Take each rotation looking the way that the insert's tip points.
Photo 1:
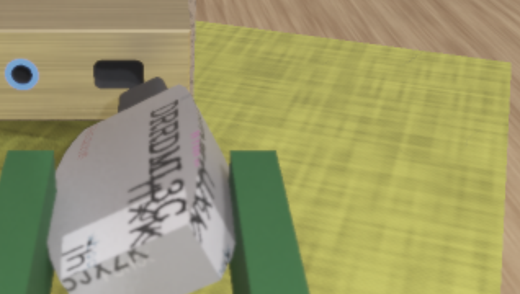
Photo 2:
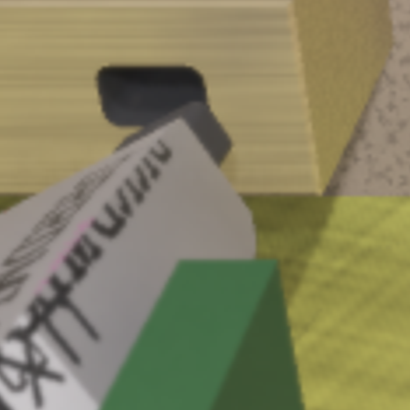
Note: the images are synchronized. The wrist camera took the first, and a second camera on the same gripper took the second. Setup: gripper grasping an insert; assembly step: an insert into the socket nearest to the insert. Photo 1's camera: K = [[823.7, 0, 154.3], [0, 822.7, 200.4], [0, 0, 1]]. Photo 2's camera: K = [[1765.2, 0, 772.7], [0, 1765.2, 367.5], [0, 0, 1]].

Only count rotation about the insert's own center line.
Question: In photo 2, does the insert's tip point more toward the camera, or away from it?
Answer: away
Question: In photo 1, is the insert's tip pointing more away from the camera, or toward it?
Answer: away
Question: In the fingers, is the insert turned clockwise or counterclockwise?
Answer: counterclockwise
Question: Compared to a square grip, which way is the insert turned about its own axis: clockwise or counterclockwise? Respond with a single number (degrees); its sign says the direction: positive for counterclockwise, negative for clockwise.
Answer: +27
